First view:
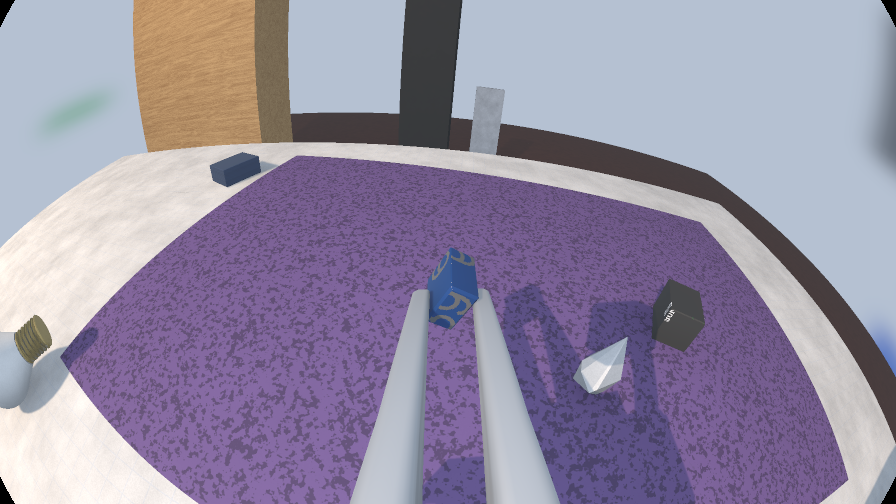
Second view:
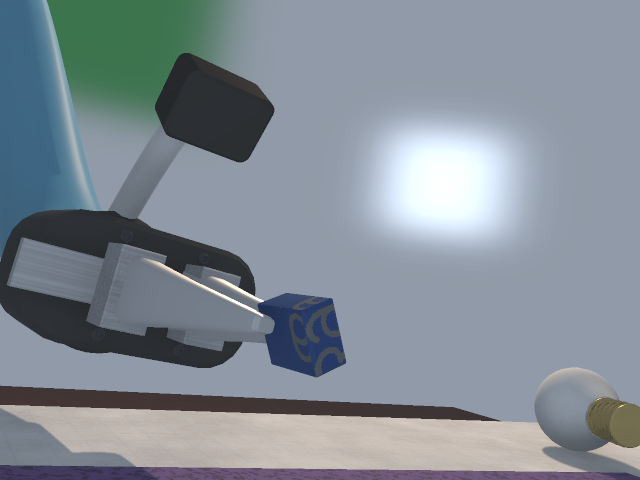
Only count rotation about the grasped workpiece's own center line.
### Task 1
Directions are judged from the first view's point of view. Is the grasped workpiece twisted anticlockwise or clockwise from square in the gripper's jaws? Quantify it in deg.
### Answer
Clockwise, 31 degrees
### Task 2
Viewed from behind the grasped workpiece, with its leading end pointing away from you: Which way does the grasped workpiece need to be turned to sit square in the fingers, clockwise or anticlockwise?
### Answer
Anticlockwise
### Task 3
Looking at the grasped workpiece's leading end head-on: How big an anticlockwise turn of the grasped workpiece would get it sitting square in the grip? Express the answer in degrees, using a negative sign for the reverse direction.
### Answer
-31
